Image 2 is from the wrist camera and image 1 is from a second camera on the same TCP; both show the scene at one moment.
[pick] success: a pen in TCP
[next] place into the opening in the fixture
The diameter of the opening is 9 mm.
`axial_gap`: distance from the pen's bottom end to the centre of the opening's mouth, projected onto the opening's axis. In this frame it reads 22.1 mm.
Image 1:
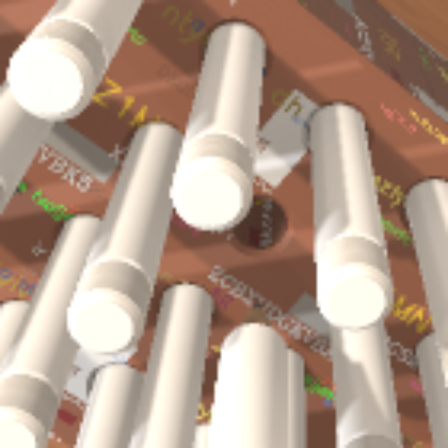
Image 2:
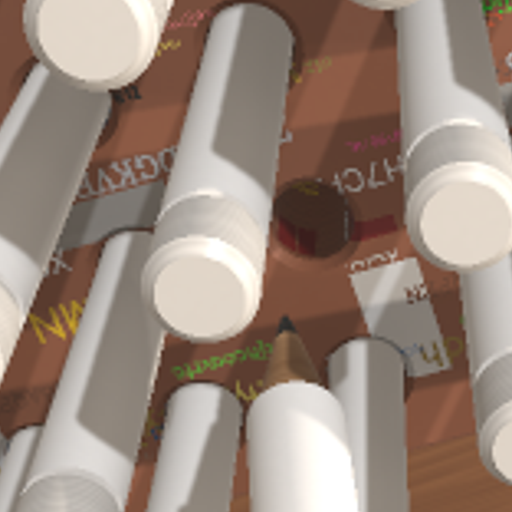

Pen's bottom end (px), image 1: x=258, y=304
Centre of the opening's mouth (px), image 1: x=259, y=226
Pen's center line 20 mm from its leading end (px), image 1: x=253, y=366
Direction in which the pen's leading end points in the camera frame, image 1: [-0.03, -0.35, 0.94]
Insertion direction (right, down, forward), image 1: [-0.03, -0.46, 0.89]
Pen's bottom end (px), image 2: x=285, y=319
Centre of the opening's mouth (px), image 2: x=311, y=225
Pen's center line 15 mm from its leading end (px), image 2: x=294, y=412
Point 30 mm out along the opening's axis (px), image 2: x=301, y=367
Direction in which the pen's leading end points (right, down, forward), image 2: [-0.17, -0.60, 0.78]
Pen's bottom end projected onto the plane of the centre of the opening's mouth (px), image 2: x=294, y=219
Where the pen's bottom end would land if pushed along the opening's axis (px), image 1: x=262, y=236
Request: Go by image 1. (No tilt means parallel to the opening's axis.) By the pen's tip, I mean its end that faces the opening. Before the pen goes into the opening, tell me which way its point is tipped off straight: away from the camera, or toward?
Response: Away
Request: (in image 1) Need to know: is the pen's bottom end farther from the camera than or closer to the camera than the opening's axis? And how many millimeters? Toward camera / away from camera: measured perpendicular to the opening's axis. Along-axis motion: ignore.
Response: 1.8 mm farther
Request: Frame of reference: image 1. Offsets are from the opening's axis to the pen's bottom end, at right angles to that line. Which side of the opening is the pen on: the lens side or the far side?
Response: the far side
